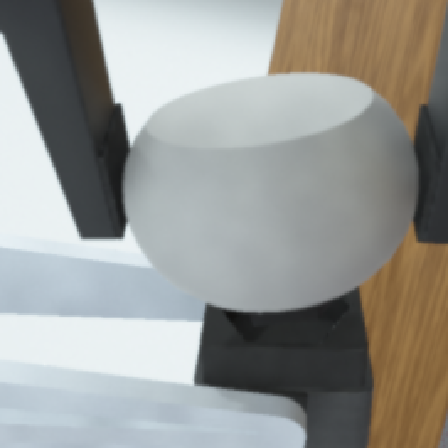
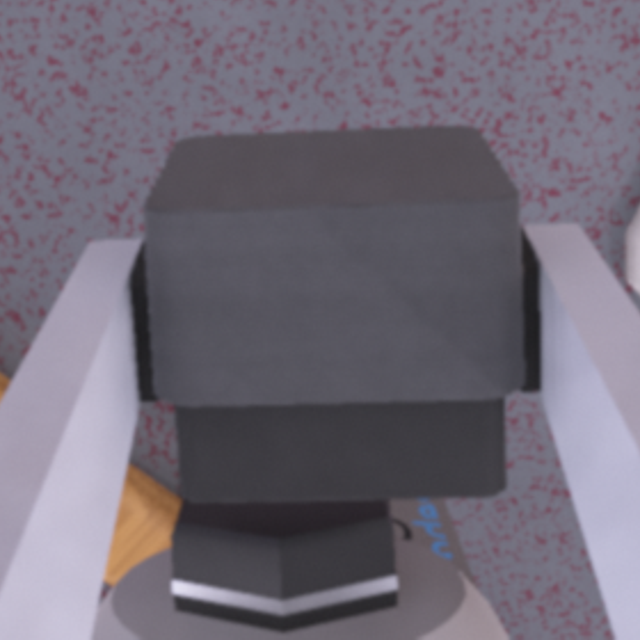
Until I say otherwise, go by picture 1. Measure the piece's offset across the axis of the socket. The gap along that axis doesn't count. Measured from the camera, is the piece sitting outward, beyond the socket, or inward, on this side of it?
Inward
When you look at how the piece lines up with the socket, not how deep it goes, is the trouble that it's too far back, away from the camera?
No
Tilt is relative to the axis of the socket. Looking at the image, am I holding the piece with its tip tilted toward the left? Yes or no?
No
